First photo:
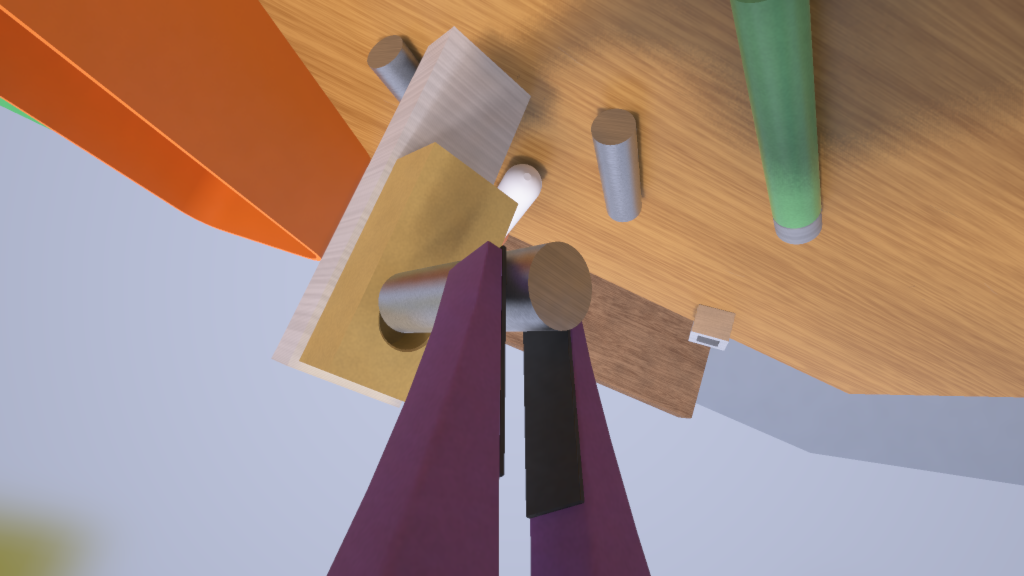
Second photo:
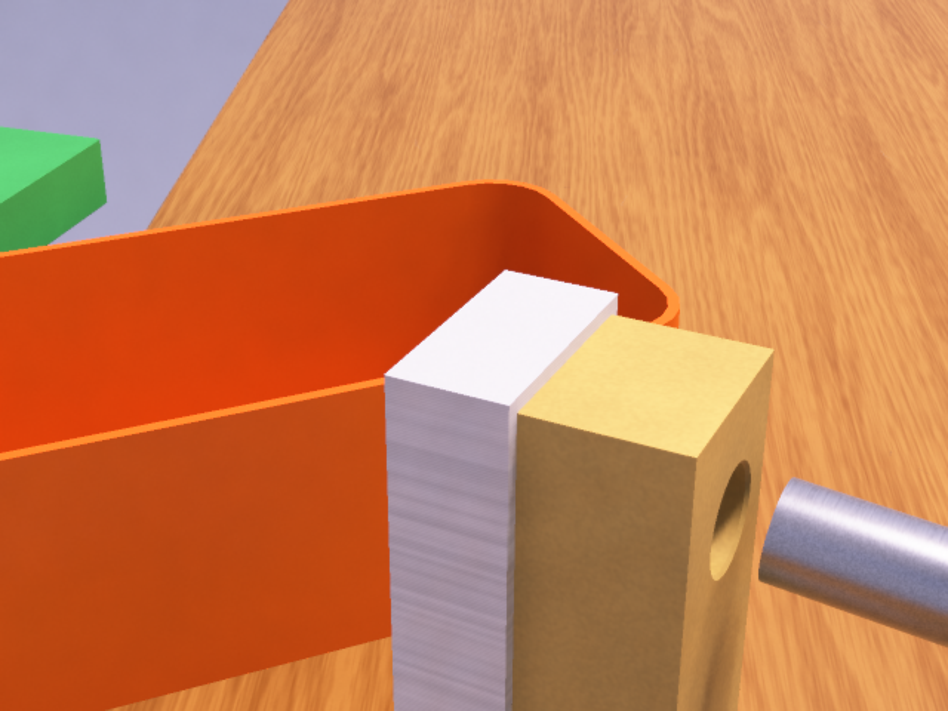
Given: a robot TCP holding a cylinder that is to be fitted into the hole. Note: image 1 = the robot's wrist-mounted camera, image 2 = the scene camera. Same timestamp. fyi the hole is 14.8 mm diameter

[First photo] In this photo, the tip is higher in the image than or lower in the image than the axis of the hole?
higher

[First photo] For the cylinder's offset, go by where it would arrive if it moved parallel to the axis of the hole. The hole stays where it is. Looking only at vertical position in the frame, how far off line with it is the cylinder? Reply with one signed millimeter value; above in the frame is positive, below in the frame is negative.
+4.1 mm
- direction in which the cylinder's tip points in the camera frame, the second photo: [-0.89, -0.29, 0.36]
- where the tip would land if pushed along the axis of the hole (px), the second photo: (740, 519)
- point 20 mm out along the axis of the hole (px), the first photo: (450, 324)
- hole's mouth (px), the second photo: (731, 520)

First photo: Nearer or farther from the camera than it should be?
nearer

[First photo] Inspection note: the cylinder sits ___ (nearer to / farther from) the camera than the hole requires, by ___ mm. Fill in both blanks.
Nearer to, 3.4 mm

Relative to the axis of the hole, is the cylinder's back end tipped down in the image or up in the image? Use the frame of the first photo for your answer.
up

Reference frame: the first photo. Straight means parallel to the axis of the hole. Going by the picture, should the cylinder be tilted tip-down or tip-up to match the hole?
tip-up
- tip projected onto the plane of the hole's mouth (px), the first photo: (397, 301)
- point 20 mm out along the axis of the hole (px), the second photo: (887, 561)
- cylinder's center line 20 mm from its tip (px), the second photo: (930, 581)
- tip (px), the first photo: (406, 302)
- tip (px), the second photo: (777, 529)
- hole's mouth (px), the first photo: (408, 319)
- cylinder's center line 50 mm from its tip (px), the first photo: (556, 286)

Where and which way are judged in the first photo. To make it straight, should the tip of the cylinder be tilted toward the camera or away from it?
The tip should be tilted 2° away from the camera.

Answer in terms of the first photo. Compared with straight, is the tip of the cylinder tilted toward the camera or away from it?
The tip is tilted 2° toward the camera.
